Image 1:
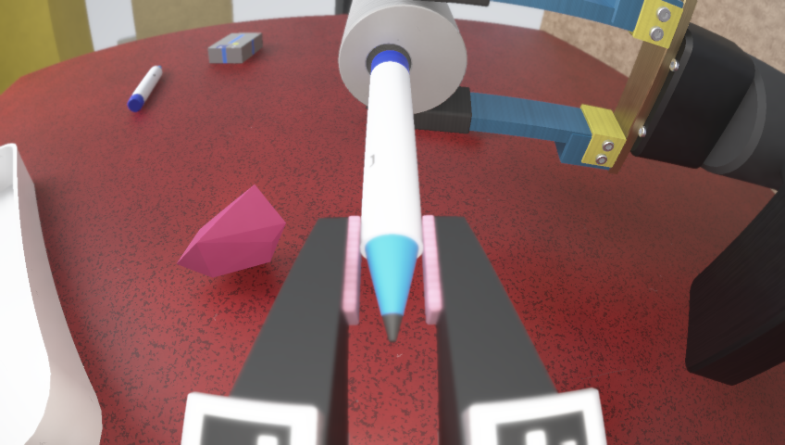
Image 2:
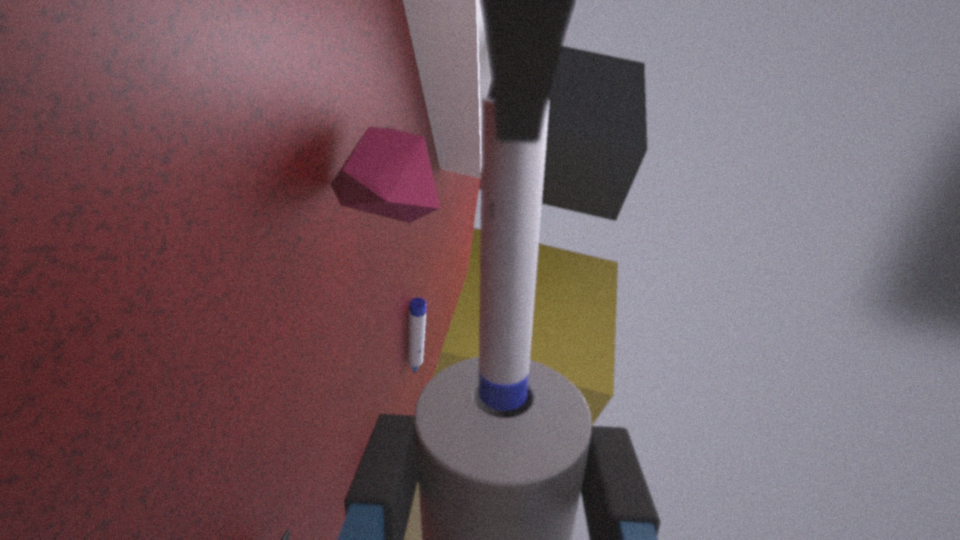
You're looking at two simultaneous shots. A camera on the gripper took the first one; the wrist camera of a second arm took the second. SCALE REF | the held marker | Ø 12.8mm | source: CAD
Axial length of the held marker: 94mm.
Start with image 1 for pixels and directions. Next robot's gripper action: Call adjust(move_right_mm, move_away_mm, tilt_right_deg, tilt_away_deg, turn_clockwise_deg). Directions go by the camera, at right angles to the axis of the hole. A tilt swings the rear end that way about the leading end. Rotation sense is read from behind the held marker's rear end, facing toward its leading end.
adjust(-0.5, -0.2, 0, 0, 0)
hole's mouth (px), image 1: (388, 64)
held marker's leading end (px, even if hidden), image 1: (390, 65)
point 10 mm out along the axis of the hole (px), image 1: (388, 78)
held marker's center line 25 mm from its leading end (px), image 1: (390, 105)
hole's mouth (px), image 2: (503, 395)
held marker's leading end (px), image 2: (502, 395)
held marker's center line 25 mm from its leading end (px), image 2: (505, 315)
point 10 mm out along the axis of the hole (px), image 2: (504, 365)
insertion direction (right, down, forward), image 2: [-0.02, 0.89, 0.46]
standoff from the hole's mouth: 0.2 mm
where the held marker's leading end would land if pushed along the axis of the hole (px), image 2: (502, 396)
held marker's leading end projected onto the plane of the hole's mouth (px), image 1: (390, 65)
